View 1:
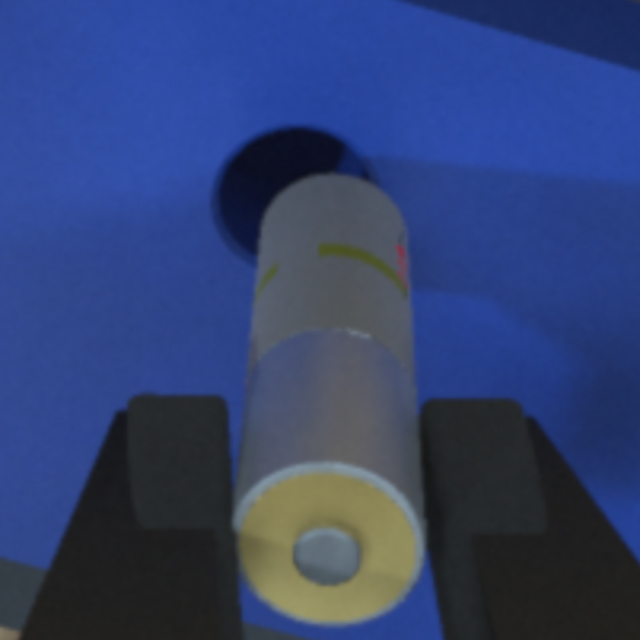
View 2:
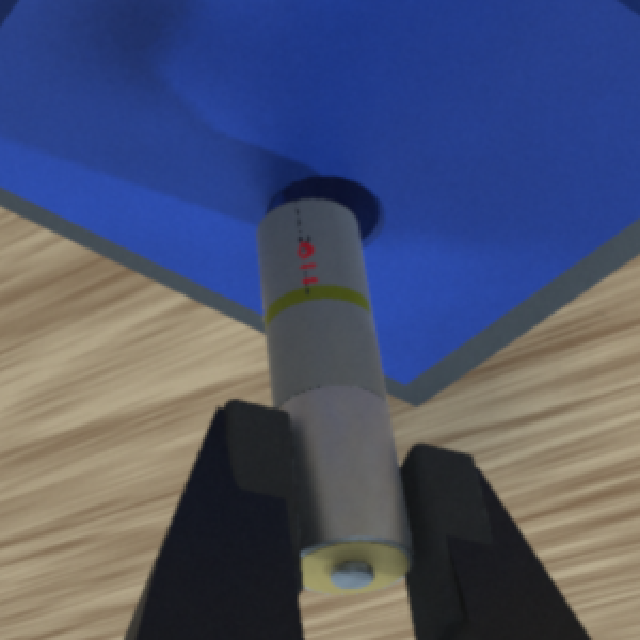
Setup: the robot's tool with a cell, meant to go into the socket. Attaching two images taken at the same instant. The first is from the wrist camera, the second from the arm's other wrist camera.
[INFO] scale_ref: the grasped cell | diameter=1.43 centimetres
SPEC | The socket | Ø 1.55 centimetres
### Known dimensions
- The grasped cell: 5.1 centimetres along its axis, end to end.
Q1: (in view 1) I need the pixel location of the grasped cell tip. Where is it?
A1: (333, 238)

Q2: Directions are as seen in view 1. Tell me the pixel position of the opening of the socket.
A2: (295, 201)

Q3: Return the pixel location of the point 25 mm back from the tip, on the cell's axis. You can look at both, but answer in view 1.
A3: (330, 370)

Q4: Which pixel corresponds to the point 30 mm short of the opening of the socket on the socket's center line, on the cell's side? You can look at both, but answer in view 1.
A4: (327, 361)

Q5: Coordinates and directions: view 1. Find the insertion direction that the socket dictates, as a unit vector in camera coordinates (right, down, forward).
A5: [0.03, -0.36, 0.93]

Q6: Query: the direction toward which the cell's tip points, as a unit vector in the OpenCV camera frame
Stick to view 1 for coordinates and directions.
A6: [0.14, -0.34, 0.93]

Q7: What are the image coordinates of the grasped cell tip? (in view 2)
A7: (306, 230)

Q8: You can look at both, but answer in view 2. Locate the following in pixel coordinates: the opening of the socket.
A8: (325, 218)

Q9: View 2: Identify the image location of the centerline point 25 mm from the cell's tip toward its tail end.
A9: (326, 381)

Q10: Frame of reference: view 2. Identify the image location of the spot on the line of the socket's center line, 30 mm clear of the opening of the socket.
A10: (326, 388)

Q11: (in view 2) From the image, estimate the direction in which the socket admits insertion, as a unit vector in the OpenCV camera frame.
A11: [0.08, -0.69, 0.72]

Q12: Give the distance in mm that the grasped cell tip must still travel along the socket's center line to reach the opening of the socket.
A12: 5.0 mm

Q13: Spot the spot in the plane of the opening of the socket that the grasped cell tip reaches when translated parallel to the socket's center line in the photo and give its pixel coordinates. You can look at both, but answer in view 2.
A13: (306, 205)

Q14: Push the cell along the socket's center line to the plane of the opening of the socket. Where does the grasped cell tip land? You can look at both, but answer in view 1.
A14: (328, 214)

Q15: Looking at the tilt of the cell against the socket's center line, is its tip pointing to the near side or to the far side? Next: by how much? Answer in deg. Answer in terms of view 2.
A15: near side, 3 degrees

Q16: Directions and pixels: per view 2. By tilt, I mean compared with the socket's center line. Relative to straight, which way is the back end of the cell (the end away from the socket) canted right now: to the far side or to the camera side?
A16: Far side

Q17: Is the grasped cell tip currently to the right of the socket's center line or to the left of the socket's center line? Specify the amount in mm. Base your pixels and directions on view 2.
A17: left, 2.6 mm

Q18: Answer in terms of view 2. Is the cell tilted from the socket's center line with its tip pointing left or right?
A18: left

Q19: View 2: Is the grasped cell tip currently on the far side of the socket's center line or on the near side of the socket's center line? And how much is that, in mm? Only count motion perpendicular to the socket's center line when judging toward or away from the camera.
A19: near side, 2.6 mm

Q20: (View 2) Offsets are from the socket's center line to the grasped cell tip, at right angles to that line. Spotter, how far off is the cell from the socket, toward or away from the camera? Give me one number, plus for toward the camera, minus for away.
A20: +2.6 mm
